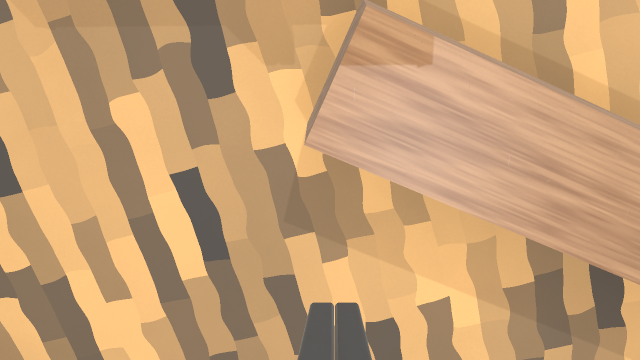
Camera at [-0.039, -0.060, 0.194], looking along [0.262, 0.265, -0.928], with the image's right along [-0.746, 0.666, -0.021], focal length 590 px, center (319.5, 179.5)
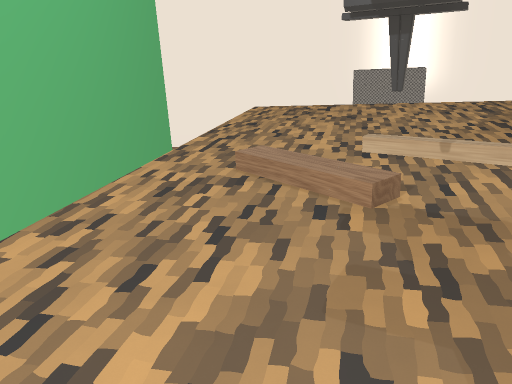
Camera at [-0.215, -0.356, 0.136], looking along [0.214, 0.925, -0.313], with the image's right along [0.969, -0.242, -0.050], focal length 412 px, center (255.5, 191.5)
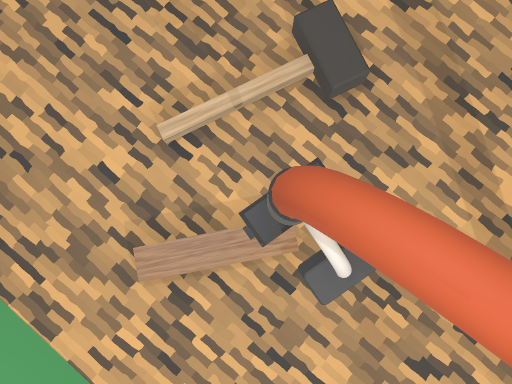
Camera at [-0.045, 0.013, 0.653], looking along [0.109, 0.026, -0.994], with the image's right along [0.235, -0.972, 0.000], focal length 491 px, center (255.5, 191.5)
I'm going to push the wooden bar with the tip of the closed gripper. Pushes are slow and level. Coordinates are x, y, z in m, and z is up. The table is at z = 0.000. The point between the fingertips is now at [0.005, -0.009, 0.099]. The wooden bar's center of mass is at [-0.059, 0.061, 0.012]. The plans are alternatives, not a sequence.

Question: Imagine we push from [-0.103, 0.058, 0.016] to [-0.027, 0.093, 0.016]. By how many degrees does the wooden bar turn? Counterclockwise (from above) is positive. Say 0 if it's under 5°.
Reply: -37

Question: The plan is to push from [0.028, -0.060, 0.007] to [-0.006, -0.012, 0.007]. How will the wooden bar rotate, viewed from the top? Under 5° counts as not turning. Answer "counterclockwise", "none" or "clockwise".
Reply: none

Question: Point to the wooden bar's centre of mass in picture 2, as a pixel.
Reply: [306, 171]

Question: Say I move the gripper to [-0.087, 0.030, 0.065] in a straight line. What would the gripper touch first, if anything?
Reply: Nothing

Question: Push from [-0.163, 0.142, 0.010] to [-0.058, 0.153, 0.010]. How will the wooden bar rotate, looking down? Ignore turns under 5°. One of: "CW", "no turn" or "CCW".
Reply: CW

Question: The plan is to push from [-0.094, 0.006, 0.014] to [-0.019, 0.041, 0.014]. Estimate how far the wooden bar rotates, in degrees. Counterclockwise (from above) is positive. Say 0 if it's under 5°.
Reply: 29

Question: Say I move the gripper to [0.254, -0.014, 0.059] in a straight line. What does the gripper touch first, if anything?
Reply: Nothing

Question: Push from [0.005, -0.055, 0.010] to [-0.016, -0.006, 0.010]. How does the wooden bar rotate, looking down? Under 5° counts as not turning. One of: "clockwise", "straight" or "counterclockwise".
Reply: straight

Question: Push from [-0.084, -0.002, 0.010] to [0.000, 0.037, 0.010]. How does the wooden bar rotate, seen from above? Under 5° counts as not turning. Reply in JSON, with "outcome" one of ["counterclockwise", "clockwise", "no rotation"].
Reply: {"outcome": "counterclockwise"}

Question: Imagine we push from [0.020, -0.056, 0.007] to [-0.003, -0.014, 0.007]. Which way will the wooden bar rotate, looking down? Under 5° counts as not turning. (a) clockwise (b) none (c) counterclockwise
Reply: b

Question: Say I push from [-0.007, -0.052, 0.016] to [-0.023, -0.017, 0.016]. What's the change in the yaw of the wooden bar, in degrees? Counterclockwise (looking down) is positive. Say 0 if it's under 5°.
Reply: 0
